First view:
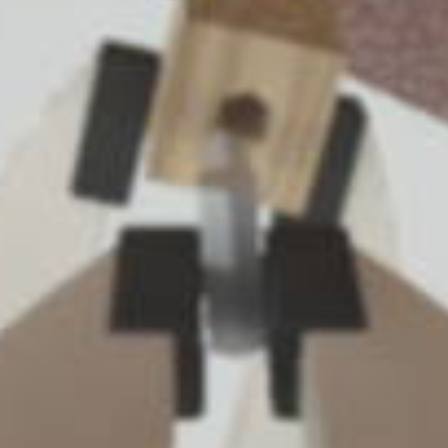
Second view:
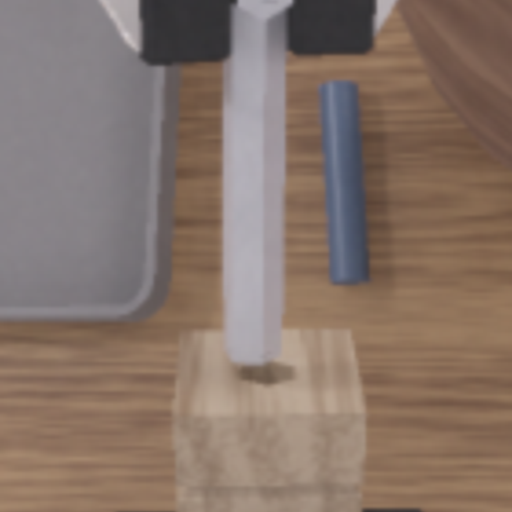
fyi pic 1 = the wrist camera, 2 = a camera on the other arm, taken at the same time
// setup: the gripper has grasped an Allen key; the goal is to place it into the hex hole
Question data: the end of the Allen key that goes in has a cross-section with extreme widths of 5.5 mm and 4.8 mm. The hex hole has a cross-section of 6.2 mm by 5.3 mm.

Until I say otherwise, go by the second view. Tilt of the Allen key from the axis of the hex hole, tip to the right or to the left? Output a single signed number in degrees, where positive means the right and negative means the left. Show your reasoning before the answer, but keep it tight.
Tip at (253, 355)
30 mm back along its center line: (254, 39)
If it were straight, that would be at (251, 40)
The difference has a component of 2.5 px to the right
At about 11.86 px/mm, that's 2.5 / 11.86 = 0.2 mm
Its back end leans asin(0.2 / 30) = 0° that way
Answer: 0
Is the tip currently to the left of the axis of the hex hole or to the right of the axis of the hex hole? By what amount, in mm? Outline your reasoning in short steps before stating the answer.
Tip at (253, 355), hex hole at (267, 369)
Gap along the axis ≈ 2.9 mm
Pushed straight in, it lands at (253, 383)
Its miss has a component of 14.3 px to the left
Scale that way ≈ 10.4 px/mm
Offset = 14.3 / 10.4 = 1.4 mm
Answer: 1.4 mm left
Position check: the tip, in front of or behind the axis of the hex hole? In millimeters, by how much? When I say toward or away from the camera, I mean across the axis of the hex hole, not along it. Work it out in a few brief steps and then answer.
The second view: tip at (253, 355), hex hole at (267, 369)
The first view: tip at (224, 152), hex hole at (244, 119)
Let g be the gap along the axis, d the offset away from the second view's camera, and s the offset to the right in the second view
s ≈ -1.4 mm
In the second view it looks 1.3 mm out along the axis: 0.9 g + 0.44 d = 1.3
In the first view it looks 3.2 mm out along the axis: 0.37 g - 0.88 d + 0.31 s = 3.2
Solving: g = 2.9 mm, d = -2.9 mm
Answer: 2.9 mm in front
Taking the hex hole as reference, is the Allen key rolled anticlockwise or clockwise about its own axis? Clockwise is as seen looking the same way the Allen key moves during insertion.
Anticlockwise
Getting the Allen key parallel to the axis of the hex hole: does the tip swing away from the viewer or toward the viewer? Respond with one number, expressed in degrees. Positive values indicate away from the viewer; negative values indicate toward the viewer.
0
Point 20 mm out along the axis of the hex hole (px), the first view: (250, 197)
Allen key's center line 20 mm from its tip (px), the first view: (230, 235)
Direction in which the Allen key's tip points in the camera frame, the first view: [-0.04, -0.47, 0.88]
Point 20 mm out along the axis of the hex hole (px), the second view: (267, 172)
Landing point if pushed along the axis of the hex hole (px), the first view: (224, 141)
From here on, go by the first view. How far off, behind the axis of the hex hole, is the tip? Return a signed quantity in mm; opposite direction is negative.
2.4
